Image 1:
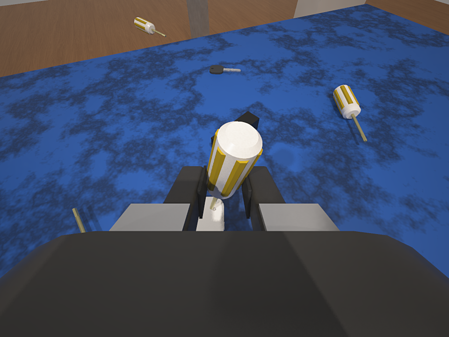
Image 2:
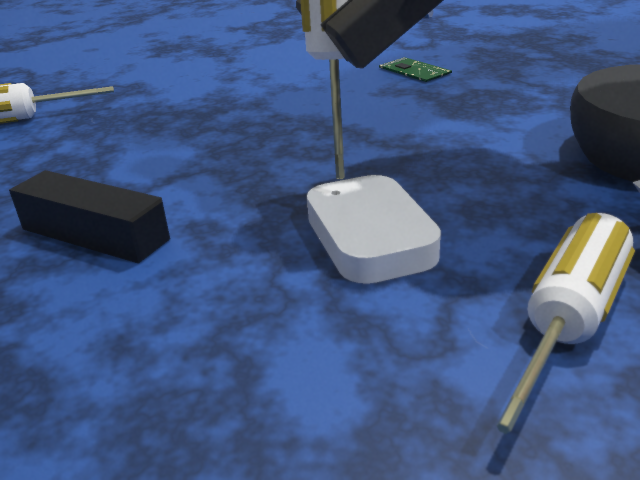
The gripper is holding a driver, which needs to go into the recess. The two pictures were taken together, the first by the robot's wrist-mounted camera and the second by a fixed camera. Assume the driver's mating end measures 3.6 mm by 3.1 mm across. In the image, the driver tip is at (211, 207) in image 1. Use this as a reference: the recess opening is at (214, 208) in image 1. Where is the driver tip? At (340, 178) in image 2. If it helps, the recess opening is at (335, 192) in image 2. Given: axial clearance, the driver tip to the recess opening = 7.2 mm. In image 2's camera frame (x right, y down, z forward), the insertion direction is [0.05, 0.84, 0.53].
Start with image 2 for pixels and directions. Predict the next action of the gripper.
Swing the driver's back end 11° to the near side, pivoting on its leading end. Shift the driver 2.1 mm left and 1.3 mm to the far side. Then slide it straight in.
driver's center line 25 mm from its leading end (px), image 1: (215, 197)
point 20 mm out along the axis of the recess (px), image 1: (212, 200)
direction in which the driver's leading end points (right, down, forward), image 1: [-0.19, 0.49, 0.85]
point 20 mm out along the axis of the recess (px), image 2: (333, 147)
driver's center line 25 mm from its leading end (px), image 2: (336, 114)
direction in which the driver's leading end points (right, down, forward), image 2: [0.06, 0.93, 0.36]
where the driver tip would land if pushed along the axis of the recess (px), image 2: (341, 194)
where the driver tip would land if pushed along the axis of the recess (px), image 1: (211, 210)
